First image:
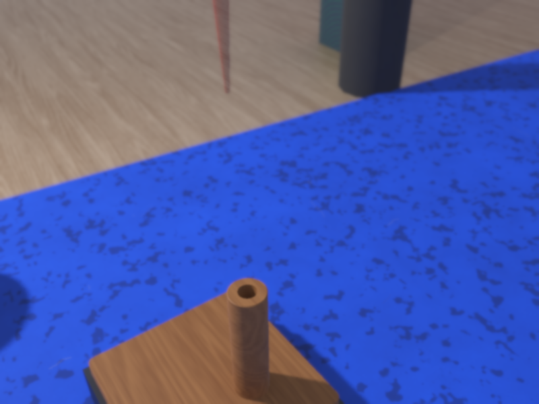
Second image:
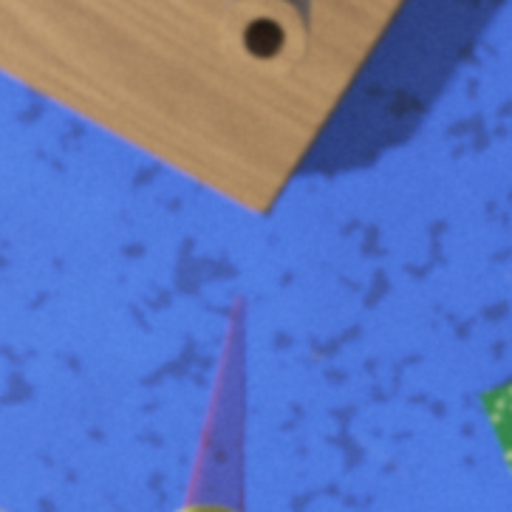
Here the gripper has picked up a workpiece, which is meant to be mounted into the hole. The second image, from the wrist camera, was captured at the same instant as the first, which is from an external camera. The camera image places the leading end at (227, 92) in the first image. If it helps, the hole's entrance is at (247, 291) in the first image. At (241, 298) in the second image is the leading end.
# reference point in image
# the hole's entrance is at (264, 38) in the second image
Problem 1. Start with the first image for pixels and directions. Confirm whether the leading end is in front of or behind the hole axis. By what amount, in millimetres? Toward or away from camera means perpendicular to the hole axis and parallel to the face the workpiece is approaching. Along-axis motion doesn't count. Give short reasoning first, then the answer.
The first image: leading end at (227, 92), hole at (247, 291)
The second image: leading end at (241, 298), hole at (264, 38)
Let g be the gap along the axis, d the offset away from the first image's camera, and s the offset to the right in the first image
s ≈ -3.1 mm
In the first image it looks 56.2 mm out along the axis: 0.72 g + 0.7 d + 0.01 s = 56.2
In the second image it looks 34.7 mm out along the axis: 0.32 g - 0.77 d - 0.56 s = 34.7
Solving: g = 85.3 mm, d = -7.4 mm
Answer: In front, 7.4 mm

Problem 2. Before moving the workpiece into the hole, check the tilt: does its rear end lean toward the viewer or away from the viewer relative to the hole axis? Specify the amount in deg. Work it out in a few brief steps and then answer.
Leading end at (227, 92)
20 mm back along its center line: (222, 21)
If it were straight, that would be at (223, 21)
The difference has a component of 0.3 px toward the viewer
At about 1.06 px/mm, that's 0.3 / 1.06 = 0.3 mm
Its rear end leans asin(0.3 / 20) = 1° that way, so its leading end points away from the viewer
Answer: Toward, 1°
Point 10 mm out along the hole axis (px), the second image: (261, 57)
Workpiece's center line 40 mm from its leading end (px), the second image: (219, 469)
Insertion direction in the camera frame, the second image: [0.01, -0.56, 0.83]
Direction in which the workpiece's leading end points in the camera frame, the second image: [0.01, -0.58, 0.82]
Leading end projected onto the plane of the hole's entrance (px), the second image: (268, 80)
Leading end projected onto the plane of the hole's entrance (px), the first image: (239, 305)

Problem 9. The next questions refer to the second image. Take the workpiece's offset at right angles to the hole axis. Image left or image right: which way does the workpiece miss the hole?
Image right

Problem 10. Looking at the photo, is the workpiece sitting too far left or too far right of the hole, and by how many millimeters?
Too far right, 1.6 mm
